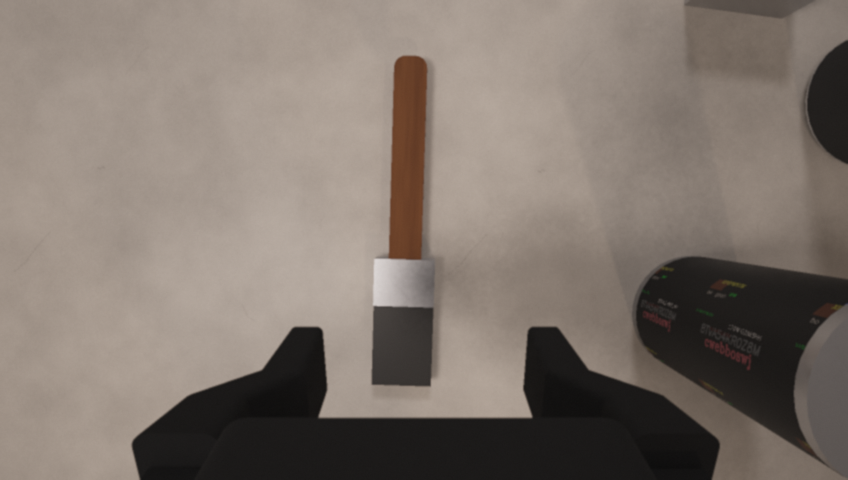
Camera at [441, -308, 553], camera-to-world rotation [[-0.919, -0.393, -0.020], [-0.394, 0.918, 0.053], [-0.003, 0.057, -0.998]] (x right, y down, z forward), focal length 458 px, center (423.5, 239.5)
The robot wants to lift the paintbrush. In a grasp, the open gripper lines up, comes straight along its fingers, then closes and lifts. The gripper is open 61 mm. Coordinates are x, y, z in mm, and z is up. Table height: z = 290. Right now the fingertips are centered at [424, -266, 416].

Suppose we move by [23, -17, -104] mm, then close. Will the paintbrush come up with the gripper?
No

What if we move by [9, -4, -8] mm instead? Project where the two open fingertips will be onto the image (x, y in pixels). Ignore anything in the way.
[310, 331] and [499, 331]

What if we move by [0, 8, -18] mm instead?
[328, 364] and [504, 364]
